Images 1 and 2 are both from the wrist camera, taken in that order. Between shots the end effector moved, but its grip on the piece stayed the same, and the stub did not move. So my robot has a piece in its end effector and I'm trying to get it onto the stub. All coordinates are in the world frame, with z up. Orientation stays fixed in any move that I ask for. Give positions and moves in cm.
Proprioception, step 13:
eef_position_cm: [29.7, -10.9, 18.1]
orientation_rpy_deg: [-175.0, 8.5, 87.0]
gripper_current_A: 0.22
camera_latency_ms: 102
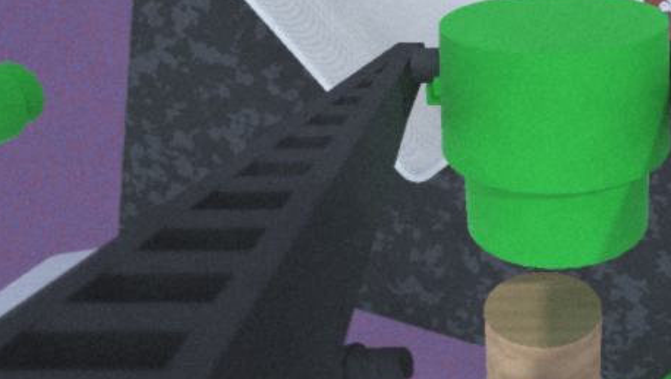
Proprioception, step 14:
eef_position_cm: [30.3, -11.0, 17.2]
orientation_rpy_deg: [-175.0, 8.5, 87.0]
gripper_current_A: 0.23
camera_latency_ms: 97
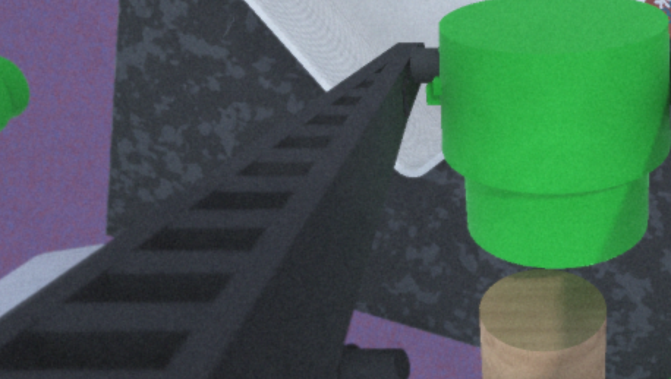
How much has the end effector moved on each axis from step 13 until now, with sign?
[0.6, -0.1, -0.9]

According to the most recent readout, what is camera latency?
97 ms

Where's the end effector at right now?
[30.3, -11.0, 17.2]
